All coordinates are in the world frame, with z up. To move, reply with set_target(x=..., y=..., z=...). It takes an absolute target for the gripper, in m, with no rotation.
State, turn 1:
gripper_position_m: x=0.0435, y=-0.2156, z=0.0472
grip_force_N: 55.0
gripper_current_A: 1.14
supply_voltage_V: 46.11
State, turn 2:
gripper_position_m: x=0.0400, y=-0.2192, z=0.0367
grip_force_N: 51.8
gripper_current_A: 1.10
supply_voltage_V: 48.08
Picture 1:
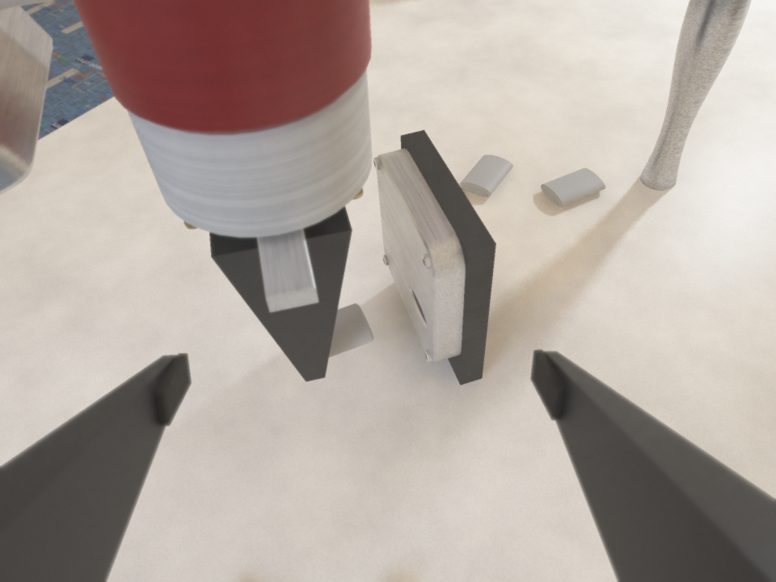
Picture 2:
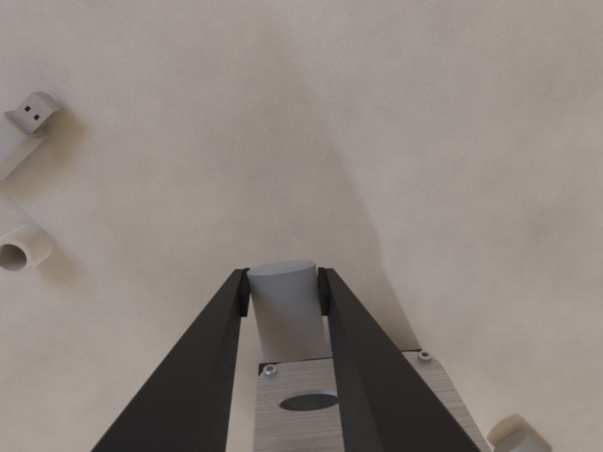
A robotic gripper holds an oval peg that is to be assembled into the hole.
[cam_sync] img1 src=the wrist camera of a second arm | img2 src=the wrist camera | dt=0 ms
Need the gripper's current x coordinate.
0.0400 m

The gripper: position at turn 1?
x=0.0435, y=-0.2156, z=0.0472
